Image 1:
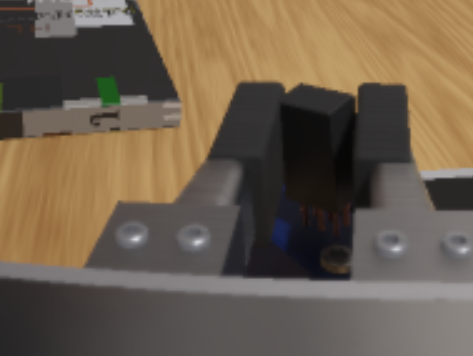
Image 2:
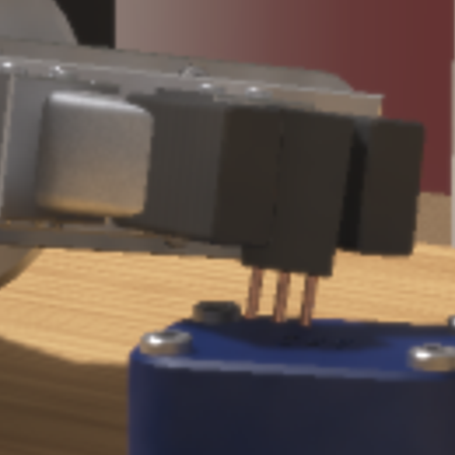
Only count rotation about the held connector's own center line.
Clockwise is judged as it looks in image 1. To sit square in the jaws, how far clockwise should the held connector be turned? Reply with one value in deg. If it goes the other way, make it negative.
-29
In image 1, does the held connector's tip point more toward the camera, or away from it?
Away
